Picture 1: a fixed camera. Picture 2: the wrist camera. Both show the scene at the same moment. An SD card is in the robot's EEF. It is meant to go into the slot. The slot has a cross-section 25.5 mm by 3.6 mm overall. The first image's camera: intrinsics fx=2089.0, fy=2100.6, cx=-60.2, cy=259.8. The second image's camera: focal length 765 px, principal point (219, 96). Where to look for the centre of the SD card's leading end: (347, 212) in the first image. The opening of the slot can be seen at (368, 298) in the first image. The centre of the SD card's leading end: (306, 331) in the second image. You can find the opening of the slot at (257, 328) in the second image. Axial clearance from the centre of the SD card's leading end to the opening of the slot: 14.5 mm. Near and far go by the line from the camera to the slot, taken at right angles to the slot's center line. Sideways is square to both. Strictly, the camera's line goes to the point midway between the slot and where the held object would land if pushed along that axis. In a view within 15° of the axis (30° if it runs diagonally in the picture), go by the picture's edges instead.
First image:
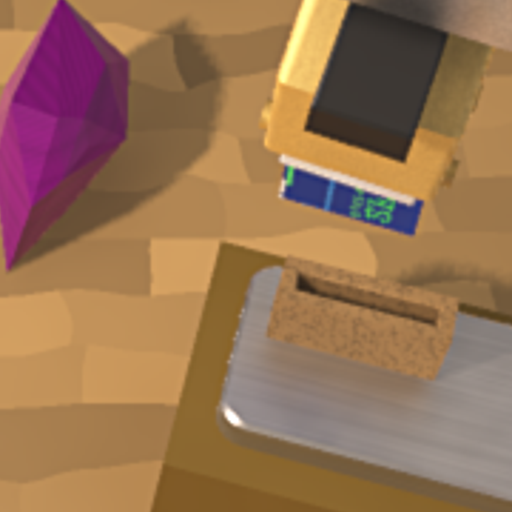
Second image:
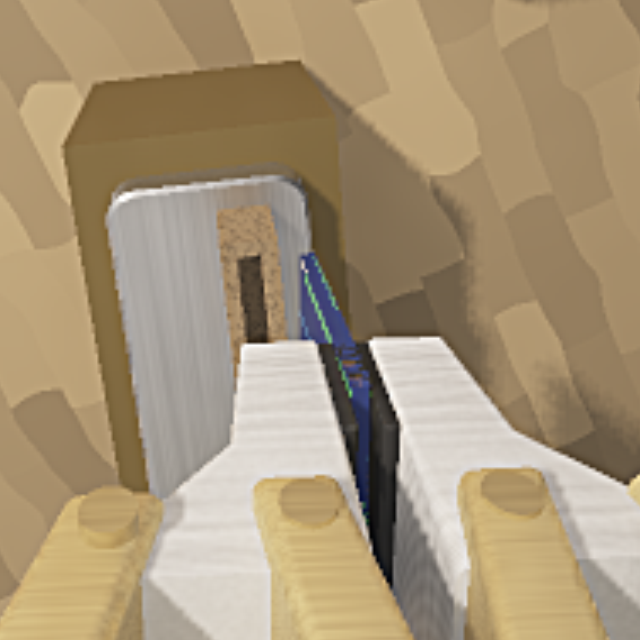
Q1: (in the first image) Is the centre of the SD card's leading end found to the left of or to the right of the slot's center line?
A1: Left
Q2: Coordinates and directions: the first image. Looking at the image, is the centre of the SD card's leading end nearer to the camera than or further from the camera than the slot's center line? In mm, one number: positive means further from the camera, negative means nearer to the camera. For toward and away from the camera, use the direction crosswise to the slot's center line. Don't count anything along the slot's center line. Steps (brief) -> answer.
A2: The first image: leading end at (347, 212), slot at (368, 298)
The second image: leading end at (306, 331), slot at (257, 328)
Let g be the gap along the axis, d the offset away from the first image's camera, and s the offset to the right in the first image
s ≈ -8.5 mm
In the first image it looks 12.5 mm out along the axis: 0.56 g + 0.83 d + 0.02 s = 12.5
In the second image it looks 6.8 mm across the axis (right is positive): 0.99 d - 0.15 s = 6.8
Solving: g = 14.4 mm, d = 5.6 mm
So: 5.6
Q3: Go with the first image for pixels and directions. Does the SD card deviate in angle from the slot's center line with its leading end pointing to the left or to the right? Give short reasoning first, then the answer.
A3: Leading end at (347, 212)
10 mm back along its center line: (355, 178)
If it were straight, that would be at (358, 180)
The difference has a component of 3.8 px to the left
At about 5.97 px/mm, that's 3.8 / 5.97 = 0.6 mm
Its rear end leans asin(0.6 / 10) = 3° that way, so its leading end points to the right
So: Right
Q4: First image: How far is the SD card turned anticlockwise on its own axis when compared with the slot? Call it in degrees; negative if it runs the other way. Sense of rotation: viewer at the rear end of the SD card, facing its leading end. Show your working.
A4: Across its leading end, its midline runs from (280, 193) to (414, 232)
Matched to the slot, that would run from (279, 198) to (416, 227)
So it's rolled about 5° clockwise
So: -5
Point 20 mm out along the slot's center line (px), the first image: (392, 236)
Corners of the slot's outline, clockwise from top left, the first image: (300, 271), (441, 308), (438, 325), (296, 288)
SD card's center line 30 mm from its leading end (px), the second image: (354, 476)
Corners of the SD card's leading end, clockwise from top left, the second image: (299, 253), (314, 252), (312, 406), (298, 407)
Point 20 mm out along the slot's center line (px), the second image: (270, 409)
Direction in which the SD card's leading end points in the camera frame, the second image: [-0.06, -0.20, 0.98]
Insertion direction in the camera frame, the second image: [-0.04, -0.26, 0.96]
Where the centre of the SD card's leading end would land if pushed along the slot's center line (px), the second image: (292, 281)
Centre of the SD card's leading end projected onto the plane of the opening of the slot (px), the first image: (331, 257)
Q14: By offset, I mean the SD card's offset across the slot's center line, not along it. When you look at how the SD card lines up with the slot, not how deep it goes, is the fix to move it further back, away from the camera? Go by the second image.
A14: Yes
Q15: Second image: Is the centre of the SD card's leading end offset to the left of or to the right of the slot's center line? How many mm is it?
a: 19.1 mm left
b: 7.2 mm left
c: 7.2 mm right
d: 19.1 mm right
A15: c
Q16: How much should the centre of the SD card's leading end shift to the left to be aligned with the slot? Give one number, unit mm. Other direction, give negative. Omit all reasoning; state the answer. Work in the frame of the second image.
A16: 7.2
